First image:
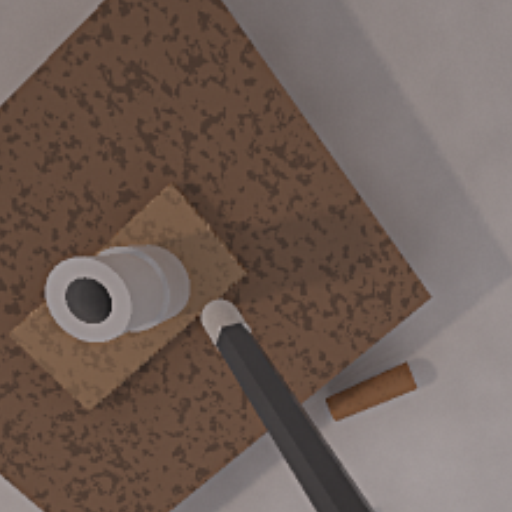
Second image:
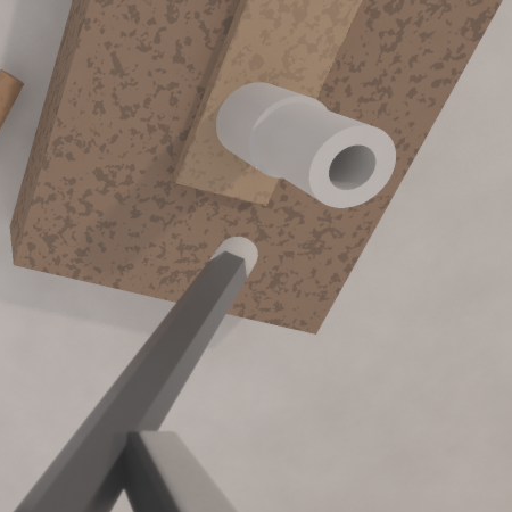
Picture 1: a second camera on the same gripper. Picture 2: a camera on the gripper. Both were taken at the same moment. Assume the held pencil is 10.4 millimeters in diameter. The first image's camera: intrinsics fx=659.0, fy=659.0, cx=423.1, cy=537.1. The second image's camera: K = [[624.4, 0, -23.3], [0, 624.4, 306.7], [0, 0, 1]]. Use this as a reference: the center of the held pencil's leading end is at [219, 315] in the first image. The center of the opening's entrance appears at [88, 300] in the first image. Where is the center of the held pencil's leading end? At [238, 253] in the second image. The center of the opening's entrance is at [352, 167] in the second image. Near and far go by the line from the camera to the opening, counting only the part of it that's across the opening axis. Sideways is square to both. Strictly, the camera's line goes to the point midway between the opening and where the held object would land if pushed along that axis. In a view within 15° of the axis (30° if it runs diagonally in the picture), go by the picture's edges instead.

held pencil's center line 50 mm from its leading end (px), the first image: [280, 411]
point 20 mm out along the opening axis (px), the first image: [62, 308]
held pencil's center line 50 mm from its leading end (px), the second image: [192, 321]
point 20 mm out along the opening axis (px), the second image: [393, 188]
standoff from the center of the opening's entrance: 11.0 mm
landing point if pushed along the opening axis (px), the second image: [225, 239]
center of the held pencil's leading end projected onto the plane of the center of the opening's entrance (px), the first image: [225, 311]

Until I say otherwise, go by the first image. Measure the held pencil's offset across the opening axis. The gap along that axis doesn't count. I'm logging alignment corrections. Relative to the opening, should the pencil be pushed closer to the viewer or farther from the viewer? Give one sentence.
It should be pushed farther from the viewer.

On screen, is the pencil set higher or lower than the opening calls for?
lower

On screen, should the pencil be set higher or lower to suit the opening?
higher

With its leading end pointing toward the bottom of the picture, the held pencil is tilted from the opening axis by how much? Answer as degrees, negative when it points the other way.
-26.9

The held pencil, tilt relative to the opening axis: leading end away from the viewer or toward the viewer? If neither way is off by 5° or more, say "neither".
away

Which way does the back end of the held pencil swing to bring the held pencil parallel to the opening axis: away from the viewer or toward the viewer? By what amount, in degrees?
away, 15.5°

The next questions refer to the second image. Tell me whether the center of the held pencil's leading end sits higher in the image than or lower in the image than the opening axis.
lower

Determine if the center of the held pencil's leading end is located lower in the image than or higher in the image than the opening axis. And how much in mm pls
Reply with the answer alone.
lower, 34.9 mm
